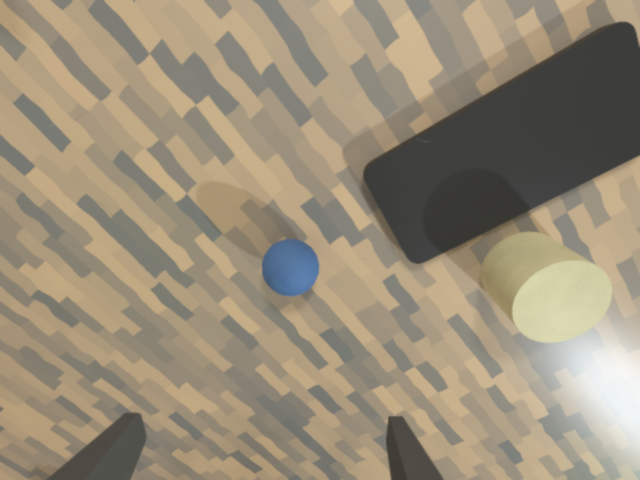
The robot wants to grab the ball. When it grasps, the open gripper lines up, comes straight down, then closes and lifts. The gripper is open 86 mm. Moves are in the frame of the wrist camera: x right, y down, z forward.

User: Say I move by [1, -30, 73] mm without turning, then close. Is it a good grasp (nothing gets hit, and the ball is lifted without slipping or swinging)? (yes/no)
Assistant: no
